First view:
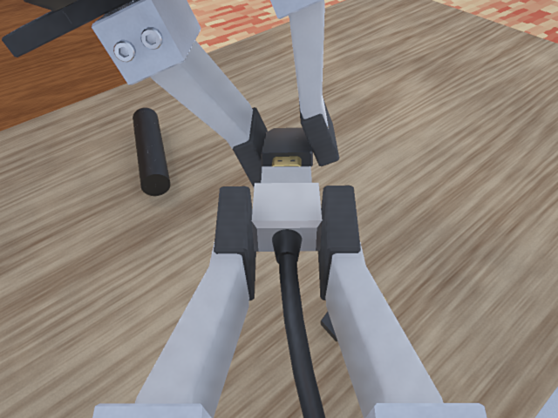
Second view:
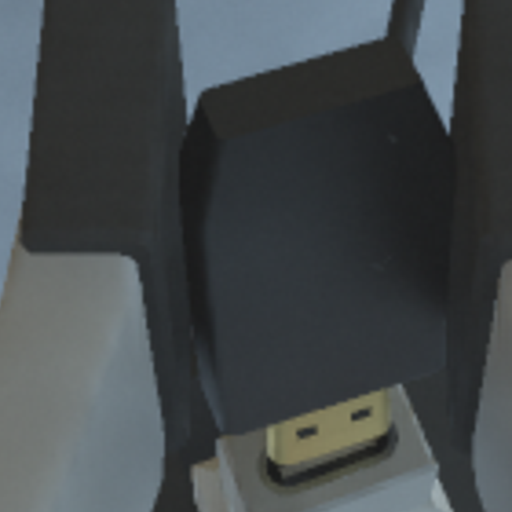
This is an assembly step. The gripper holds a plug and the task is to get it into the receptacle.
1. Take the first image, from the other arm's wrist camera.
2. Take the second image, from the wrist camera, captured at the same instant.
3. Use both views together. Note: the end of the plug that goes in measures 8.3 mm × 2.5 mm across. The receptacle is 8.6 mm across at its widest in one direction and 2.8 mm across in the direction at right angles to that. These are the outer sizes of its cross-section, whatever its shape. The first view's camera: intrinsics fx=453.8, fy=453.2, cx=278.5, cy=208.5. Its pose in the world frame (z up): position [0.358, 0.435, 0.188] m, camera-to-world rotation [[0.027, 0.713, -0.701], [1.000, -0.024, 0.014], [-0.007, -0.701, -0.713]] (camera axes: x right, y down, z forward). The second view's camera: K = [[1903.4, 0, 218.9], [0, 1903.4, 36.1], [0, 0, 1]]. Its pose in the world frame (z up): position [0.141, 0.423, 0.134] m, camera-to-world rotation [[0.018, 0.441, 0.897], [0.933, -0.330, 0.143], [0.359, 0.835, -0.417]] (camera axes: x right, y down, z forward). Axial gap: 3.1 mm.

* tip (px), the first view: [286, 169]
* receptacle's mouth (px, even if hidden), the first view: [286, 176]
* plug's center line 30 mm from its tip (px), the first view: [288, 135]
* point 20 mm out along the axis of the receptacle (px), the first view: [286, 136]
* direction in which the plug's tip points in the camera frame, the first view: [-0.04, 0.45, -0.89]
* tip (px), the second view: [329, 436]
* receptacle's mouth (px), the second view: [328, 451]
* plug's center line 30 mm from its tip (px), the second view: [311, 123]
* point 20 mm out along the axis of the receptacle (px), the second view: [341, 339]
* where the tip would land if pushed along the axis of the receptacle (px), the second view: [327, 451]
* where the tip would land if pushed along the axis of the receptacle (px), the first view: [286, 176]

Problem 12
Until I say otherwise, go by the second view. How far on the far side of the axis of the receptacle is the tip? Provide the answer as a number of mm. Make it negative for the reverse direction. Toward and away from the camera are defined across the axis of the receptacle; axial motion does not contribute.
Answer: 0

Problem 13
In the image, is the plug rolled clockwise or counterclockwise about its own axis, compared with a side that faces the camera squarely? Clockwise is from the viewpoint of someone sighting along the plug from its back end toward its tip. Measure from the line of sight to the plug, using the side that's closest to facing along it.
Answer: counterclockwise

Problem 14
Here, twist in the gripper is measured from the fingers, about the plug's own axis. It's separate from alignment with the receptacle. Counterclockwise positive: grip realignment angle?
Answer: -20°

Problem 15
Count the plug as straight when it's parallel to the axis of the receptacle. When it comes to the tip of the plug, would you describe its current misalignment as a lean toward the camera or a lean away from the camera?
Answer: Toward

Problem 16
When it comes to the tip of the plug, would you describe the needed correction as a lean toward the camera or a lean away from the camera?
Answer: Away

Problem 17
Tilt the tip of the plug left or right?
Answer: Left

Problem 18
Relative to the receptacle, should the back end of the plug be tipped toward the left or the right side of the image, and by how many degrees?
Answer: Toward the right side, 6 degrees

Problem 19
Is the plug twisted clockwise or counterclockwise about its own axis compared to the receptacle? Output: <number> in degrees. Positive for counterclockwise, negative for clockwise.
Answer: -2
